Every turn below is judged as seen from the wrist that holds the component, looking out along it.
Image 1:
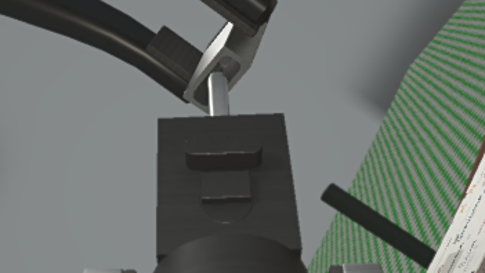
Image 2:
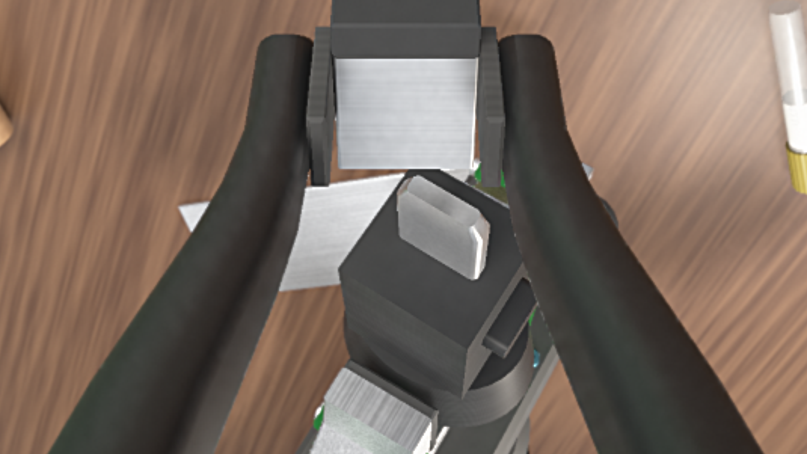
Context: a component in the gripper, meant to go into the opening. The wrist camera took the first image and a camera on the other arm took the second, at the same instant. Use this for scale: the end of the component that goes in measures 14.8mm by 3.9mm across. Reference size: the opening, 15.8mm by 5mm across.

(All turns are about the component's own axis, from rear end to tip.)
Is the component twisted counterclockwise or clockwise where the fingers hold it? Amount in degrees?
counterclockwise, 2°
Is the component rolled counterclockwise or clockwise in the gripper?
counterclockwise
